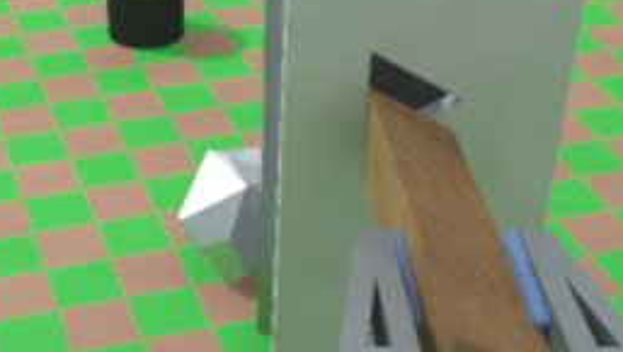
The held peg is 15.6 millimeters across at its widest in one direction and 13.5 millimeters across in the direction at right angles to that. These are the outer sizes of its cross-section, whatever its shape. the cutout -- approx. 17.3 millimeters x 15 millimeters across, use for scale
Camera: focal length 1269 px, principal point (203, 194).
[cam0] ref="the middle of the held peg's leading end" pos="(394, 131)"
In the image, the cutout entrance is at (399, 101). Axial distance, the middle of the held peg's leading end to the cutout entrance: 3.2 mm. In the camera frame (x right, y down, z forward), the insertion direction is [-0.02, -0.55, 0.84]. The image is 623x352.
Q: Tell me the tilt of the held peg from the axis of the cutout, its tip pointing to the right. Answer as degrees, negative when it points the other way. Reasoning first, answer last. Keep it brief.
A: Tip at (394, 131)
50 mm back along its center line: (470, 342)
If it were straight, that would be at (453, 343)
The difference has a component of 15.9 px to the right
At about 8.5 px/mm, that's 15.9 / 8.5 = 1.9 mm
Its rear end leans asin(1.9 / 50) = 2° that way, so its tip points to the left
So: -2

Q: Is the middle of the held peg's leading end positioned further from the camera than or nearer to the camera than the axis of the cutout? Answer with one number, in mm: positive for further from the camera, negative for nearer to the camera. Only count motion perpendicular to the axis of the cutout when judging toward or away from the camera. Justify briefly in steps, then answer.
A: Tip at (394, 131), cutout at (399, 101)
Gap along the axis ≈ 3.2 mm
Pushed straight in, it lands at (391, 120)
Its miss has a component of 16.3 px further from the camera
Scale that way ≈ 5.59 px/mm
Offset = 16.3 / 5.59 = 2.9 mm
So: 2.9

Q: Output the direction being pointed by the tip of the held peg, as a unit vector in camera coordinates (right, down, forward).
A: [-0.06, -0.54, 0.84]

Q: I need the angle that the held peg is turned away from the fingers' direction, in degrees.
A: 3°
